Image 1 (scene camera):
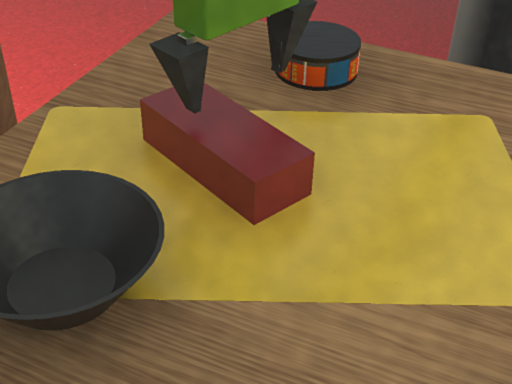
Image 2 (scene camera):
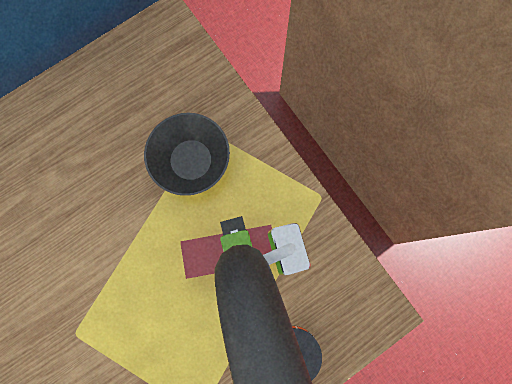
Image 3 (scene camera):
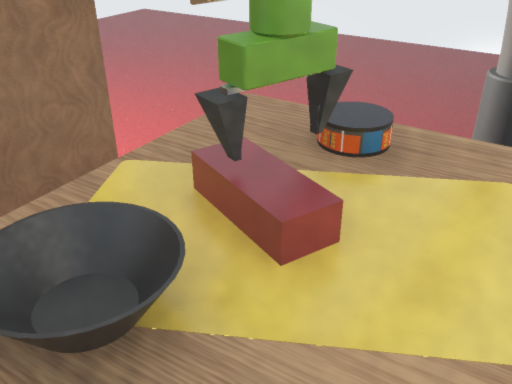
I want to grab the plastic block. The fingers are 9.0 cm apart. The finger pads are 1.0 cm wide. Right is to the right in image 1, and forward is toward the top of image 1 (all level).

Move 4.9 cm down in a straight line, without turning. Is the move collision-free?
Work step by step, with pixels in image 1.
Path of the gripper's tip: [237, 89] to [237, 138]
Height above the table: 5.1 cm to 0.3 cm
After 1.2 cm, a finger hits the plastic block at [193, 119].
Answer: No.
